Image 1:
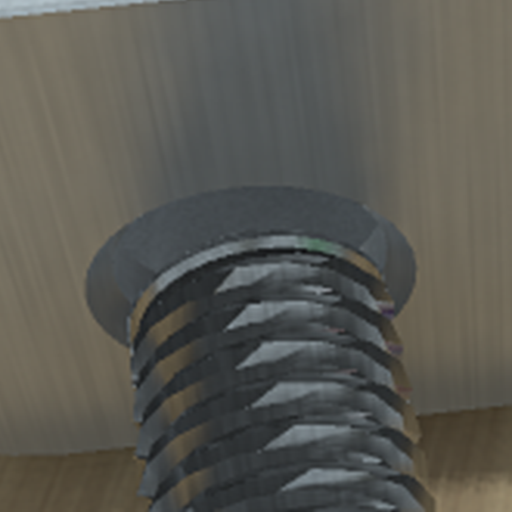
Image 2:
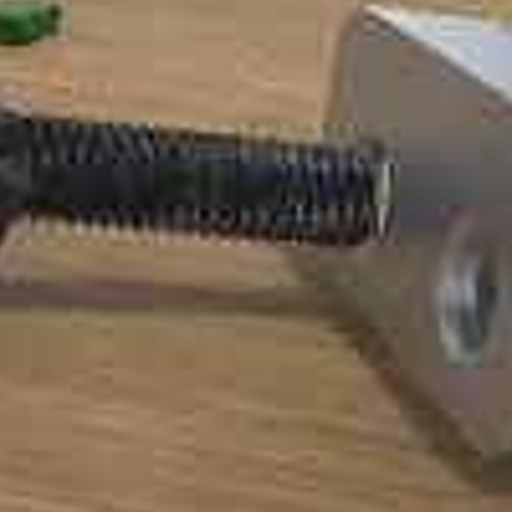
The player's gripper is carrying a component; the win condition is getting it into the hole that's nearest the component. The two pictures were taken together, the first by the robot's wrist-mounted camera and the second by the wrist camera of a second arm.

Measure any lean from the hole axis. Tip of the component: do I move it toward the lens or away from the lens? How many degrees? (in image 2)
Toward the lens, 5°

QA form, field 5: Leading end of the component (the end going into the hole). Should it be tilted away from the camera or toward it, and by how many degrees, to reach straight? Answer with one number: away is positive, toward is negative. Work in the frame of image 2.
-5°

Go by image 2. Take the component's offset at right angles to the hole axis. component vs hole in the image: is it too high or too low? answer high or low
low
